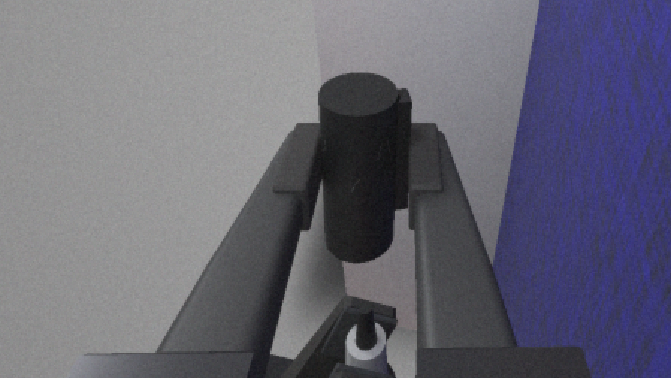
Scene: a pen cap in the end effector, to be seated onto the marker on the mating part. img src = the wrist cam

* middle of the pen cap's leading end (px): (359, 235)
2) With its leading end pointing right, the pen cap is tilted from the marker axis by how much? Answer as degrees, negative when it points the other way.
-1
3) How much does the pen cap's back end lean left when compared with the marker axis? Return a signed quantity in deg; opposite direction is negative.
-1
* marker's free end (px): (365, 307)
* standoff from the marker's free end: 18.3 mm
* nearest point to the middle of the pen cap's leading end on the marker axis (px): (363, 240)
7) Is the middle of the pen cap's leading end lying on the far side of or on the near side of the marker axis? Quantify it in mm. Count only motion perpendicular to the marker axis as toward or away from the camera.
1.3 mm to the far side
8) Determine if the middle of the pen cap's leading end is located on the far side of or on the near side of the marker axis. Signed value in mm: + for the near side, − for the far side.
-1.3
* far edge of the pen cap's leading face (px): (359, 209)
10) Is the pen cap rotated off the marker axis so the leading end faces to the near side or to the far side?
far side
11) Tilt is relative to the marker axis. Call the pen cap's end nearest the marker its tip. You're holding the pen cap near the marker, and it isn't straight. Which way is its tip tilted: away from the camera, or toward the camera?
away
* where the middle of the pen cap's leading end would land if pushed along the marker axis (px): (361, 302)
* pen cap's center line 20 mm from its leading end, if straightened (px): (357, 149)
